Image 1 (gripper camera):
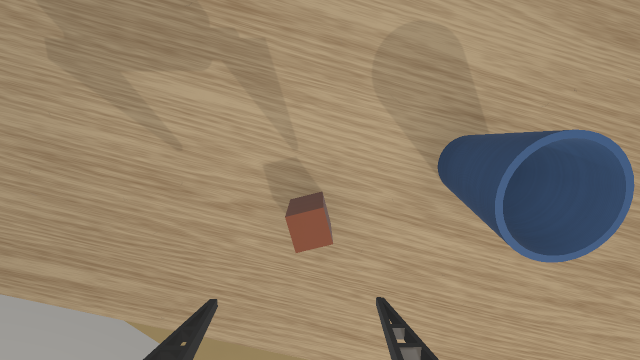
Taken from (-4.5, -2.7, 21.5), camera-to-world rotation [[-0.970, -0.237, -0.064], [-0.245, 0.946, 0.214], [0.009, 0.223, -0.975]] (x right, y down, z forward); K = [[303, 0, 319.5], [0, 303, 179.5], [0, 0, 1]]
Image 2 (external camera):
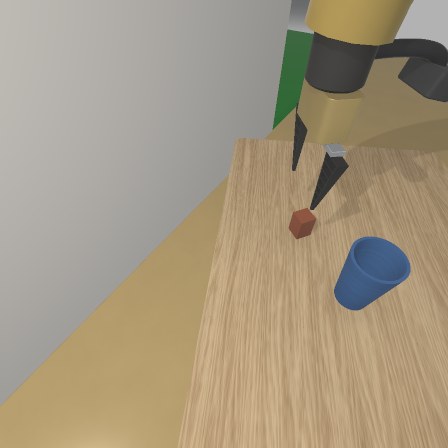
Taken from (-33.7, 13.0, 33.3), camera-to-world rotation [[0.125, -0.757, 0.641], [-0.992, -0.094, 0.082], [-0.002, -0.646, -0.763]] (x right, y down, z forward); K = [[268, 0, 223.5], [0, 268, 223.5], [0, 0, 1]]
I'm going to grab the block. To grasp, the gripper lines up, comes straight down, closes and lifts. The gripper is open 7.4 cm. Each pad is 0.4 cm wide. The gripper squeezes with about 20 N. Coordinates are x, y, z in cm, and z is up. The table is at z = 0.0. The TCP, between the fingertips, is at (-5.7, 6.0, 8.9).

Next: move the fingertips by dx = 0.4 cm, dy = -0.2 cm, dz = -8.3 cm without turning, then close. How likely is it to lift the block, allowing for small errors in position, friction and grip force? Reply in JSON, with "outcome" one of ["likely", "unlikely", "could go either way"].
{"outcome": "could go either way"}

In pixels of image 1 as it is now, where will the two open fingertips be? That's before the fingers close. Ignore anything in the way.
(248, 229) and (349, 228)

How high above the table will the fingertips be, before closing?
0.6 cm
